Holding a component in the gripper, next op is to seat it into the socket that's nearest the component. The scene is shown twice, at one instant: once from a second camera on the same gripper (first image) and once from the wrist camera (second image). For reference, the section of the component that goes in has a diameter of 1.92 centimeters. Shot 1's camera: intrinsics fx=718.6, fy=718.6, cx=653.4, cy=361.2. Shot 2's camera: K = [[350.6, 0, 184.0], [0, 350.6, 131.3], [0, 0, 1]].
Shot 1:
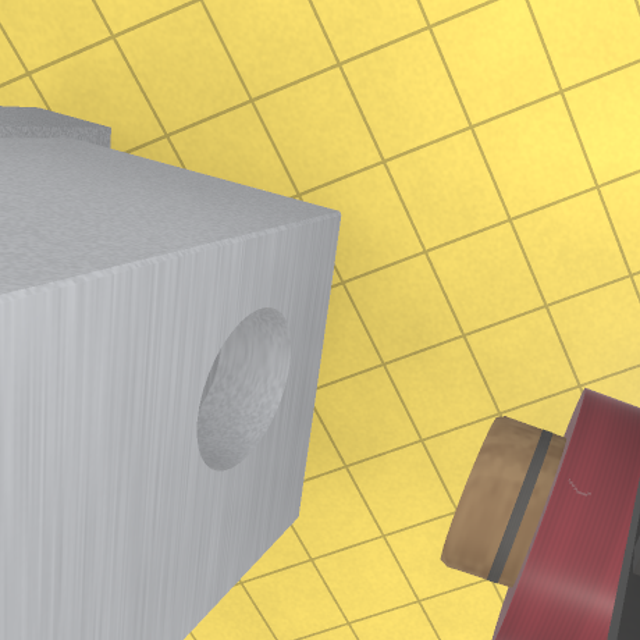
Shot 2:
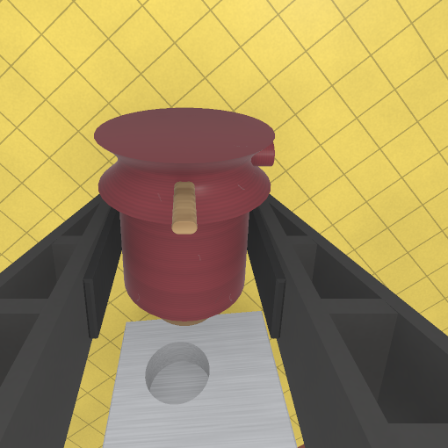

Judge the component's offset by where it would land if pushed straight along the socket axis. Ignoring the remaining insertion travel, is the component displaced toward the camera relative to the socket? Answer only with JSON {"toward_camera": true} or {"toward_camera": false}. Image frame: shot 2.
{"toward_camera": true}

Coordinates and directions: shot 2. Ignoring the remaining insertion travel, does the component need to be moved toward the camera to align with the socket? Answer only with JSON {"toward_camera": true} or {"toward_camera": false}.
{"toward_camera": false}

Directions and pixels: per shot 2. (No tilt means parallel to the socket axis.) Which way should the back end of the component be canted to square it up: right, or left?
It should be canted left.

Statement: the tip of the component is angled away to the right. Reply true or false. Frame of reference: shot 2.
false

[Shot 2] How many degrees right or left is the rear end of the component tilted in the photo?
6° right.

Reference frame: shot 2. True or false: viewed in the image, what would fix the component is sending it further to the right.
False

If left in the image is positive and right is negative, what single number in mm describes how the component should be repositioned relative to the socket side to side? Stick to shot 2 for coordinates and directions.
+5.0 mm
